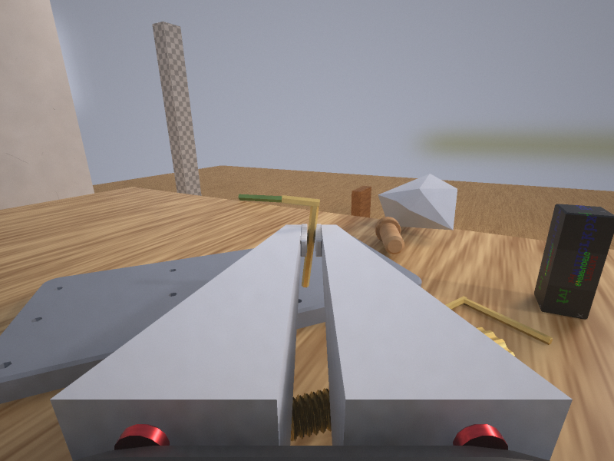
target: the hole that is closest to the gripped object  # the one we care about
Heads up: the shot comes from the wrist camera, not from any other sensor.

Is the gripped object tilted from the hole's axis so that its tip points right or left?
Left
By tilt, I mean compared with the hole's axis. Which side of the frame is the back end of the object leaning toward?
Right
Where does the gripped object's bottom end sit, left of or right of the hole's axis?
Right
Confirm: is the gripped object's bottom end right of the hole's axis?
Yes
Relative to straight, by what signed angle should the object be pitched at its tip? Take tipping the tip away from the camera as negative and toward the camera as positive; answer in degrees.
+3°
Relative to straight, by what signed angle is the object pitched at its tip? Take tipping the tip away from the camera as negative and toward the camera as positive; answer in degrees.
-3°
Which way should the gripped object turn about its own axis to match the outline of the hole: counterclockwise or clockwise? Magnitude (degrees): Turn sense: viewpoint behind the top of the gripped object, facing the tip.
Hard to tell from this view: probably between 20° clockwise and 40° counterclockwise. A closer look or another angle would help.
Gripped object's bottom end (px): (305, 286)
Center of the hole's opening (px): (298, 301)
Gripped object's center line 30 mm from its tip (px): (313, 219)
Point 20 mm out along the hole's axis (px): (296, 258)
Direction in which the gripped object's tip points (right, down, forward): [-0.11, 0.93, 0.36]
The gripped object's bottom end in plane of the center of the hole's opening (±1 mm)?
No
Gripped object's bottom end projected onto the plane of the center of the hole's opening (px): (305, 301)
